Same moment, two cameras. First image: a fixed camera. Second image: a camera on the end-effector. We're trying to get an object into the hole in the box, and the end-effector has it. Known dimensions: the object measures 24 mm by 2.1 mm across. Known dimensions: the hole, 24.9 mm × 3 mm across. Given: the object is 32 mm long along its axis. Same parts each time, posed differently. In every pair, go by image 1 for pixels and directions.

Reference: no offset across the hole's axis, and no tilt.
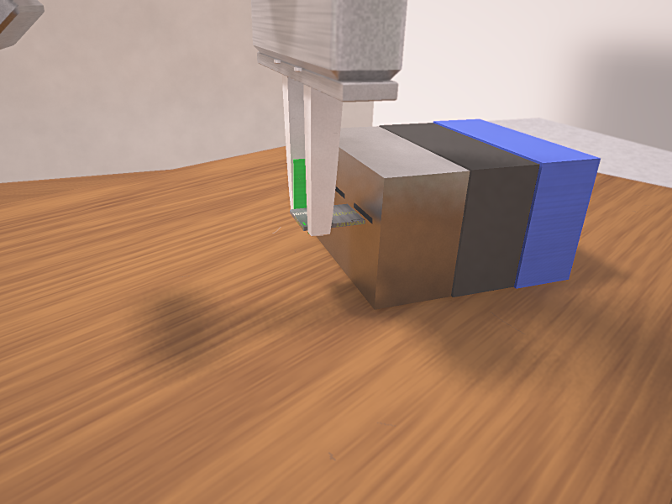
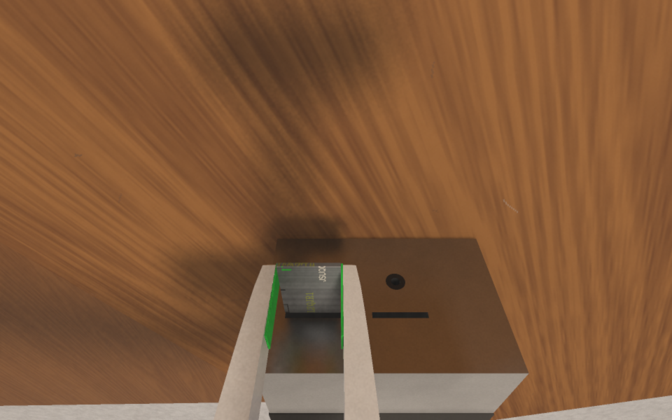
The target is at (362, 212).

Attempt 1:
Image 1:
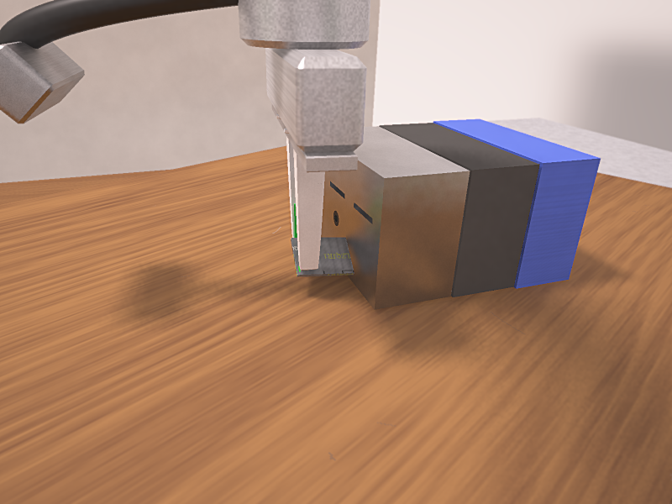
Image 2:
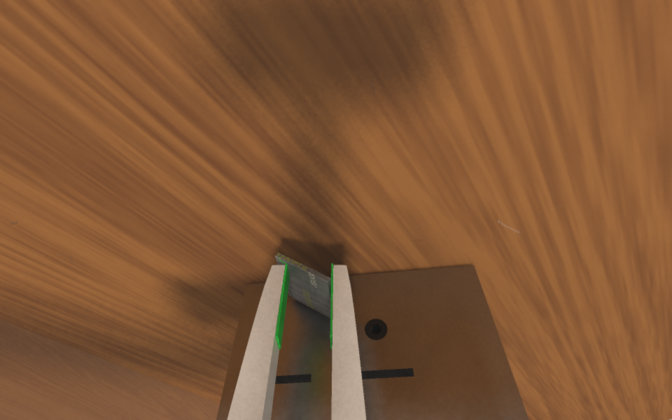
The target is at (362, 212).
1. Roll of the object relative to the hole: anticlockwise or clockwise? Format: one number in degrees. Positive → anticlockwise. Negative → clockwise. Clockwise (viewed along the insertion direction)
-31.3

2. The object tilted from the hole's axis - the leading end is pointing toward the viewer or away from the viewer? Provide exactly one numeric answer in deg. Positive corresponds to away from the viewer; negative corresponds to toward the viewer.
-1.3

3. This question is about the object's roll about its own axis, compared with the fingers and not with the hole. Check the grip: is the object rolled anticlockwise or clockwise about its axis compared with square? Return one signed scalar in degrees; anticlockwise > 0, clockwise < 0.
-30.8
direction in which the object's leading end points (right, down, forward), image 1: [0.96, -0.02, 0.29]
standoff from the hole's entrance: 0.0013 m

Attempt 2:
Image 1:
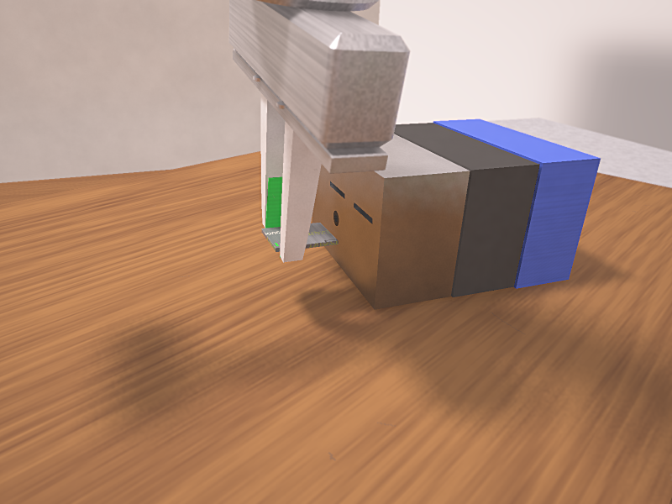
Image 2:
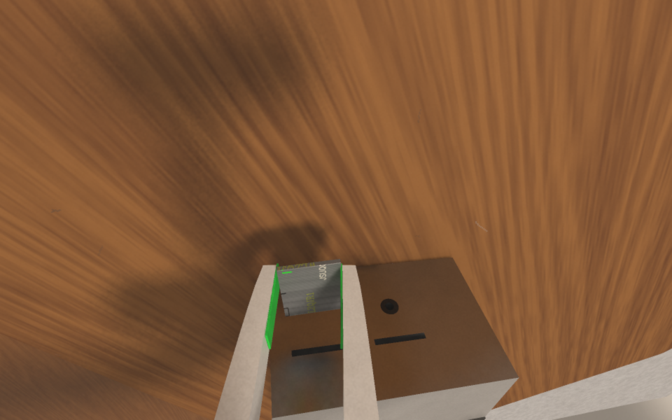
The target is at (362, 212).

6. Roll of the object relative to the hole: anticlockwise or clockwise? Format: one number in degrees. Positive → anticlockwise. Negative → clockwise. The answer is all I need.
-0.5

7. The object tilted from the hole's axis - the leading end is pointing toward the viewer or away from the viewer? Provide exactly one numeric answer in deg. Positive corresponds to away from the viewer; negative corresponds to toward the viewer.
3.9

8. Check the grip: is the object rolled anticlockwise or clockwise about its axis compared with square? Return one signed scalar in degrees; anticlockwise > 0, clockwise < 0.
9.2
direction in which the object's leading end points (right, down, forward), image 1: [0.92, -0.12, 0.37]
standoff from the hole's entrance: 0.0189 m

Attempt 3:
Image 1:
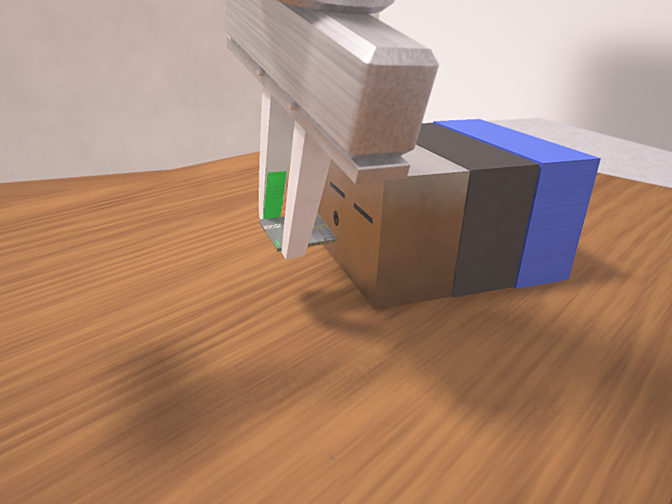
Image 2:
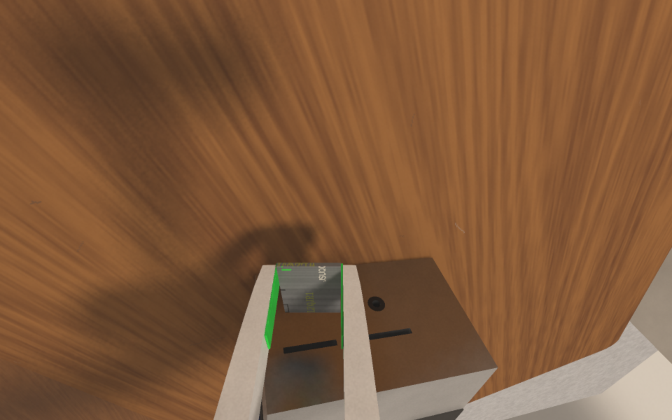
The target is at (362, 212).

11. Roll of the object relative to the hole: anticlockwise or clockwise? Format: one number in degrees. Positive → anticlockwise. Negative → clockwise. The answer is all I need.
-13.8

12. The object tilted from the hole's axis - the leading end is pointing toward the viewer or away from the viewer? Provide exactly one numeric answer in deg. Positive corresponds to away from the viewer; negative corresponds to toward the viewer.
8.7

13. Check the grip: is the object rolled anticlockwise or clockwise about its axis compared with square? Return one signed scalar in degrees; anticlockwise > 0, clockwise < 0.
0.0
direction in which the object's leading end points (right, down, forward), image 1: [0.88, -0.15, 0.45]
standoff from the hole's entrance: 0.0195 m
